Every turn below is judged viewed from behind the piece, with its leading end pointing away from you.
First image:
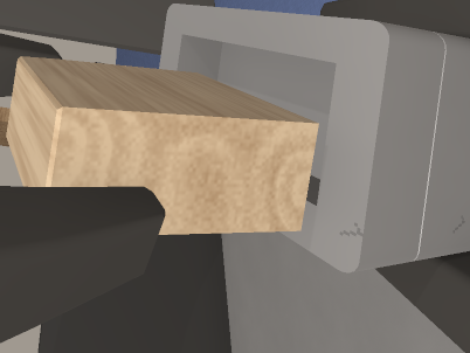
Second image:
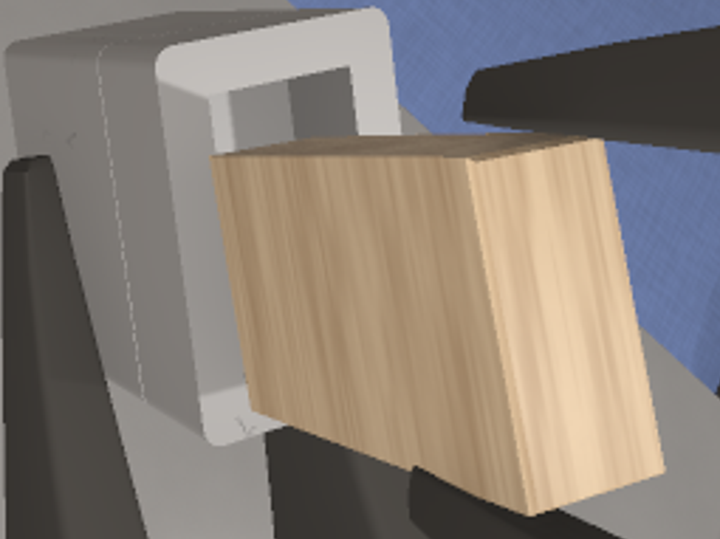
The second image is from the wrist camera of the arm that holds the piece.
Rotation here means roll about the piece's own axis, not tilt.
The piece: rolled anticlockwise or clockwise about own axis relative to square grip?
Anticlockwise
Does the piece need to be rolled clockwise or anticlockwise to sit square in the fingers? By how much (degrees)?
16° clockwise
